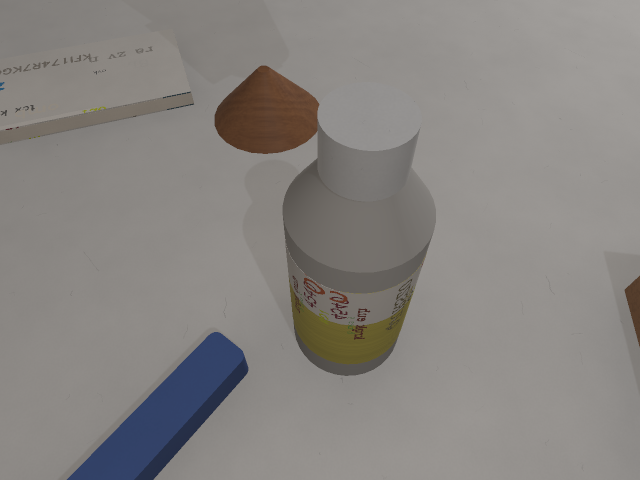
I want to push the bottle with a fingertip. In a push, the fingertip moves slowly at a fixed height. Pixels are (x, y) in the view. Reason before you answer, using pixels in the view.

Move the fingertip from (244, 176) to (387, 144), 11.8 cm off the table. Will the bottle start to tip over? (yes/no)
Center of mass: (352, 264)
The push is 11.8 cm up, and the edge of the base is 2.6 cm past the center of mass.
Tipping takes table friction over about 0.2, and most tables have more.
Answer: yes
